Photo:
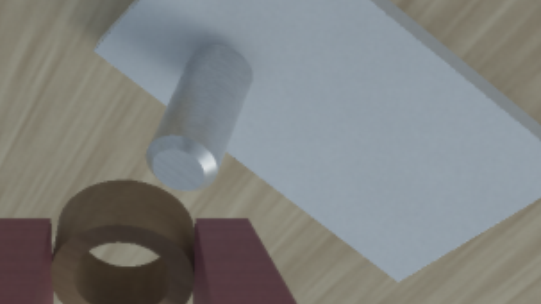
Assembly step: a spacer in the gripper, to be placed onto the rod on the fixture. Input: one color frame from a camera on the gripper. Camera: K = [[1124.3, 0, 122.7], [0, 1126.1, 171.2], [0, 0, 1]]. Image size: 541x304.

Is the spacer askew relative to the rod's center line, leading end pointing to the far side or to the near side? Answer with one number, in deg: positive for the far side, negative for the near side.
9
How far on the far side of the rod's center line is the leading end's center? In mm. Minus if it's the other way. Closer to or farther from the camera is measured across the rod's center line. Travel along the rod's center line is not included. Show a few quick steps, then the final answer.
Leading end at [126, 232], rod at [178, 170]
Gap along the axis ≈ 26.7 mm
Pushed straight on, it lands at [178, 114]
Its miss has a component of 51.7 px to the near side
Scale that way ≈ 4.5 px/mm
Offset = 51.7 / 4.5 = 11.5 mm
Answer: -11.5
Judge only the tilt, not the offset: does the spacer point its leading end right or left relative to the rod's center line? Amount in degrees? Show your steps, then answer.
Leading end at [126, 232]
10 mm back along its center line: [121, 281]
If it were straight, that would be at [102, 283]
The difference has a component of 16.6 px right
At about 7.48 px/mm, that's 16.6 / 7.48 = 2.2 mm
Its back end leans asin(2.2 / 10) = 13° that way, so its leading end points left
Answer: 13 degrees left
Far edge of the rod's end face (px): [170, 187]
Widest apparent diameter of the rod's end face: 55 px
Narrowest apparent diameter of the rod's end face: 38 px
